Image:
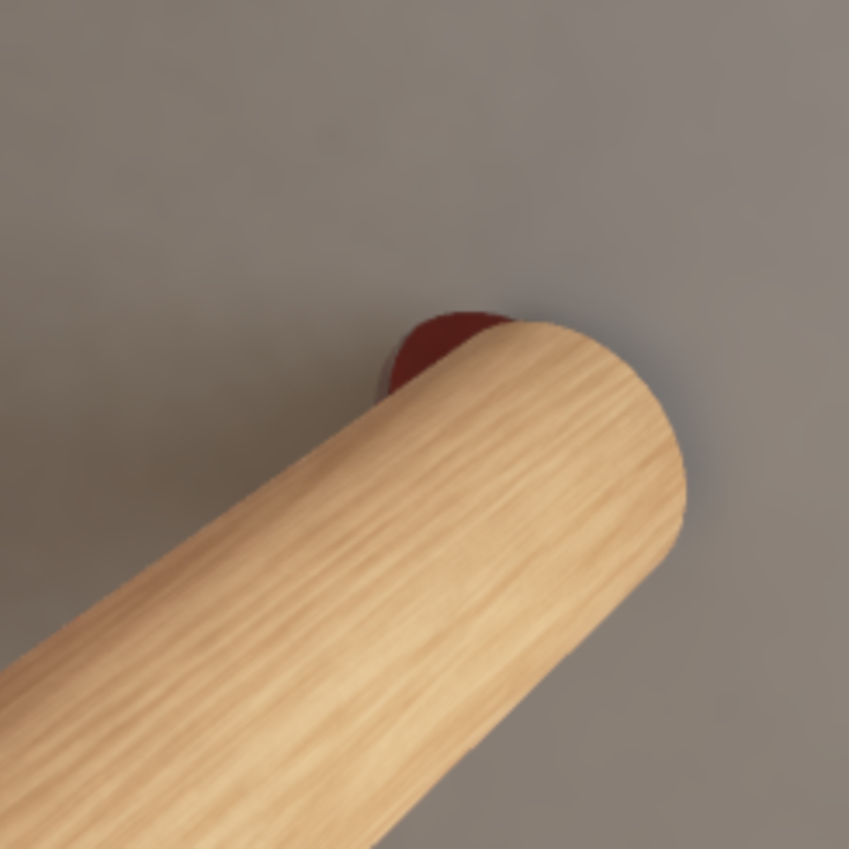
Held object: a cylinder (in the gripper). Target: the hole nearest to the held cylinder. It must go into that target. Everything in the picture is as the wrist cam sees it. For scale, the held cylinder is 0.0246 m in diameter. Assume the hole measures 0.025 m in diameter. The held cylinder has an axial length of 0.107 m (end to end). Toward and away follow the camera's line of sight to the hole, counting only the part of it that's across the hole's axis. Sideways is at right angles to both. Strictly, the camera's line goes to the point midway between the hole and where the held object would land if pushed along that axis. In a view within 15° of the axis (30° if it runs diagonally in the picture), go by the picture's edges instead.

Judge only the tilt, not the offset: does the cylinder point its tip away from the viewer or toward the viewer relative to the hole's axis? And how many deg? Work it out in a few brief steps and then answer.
Tip at (564, 450)
50 mm back along its center line: (171, 779)
If it were straight, that would be at (197, 796)
The difference has a component of 8.7 px away from the viewer
At about 10.22 px/mm, that's 8.7 / 10.22 = 0.9 mm
Its tail end leans asin(0.9 / 50) = 1° that way, so its tip points toward the viewer
Answer: toward, 1 deg

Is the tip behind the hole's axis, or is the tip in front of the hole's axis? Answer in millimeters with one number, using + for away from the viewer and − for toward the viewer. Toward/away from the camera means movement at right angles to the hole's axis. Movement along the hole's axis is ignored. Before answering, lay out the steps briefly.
Tip at (564, 450), hole at (498, 445)
Gap along the axis ≈ 0.6 mm
Pushed straight in, it lands at (568, 447)
Its miss has a component of 50.6 px toward the viewer
Scale that way ≈ 9.08 px/mm
Offset = 50.6 / 9.08 = 5.6 mm
Answer: -5.6
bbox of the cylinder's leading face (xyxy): [456, 331, 677, 567]
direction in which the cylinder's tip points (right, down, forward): [0.43, -0.27, 0.86]
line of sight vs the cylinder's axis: 41 deg
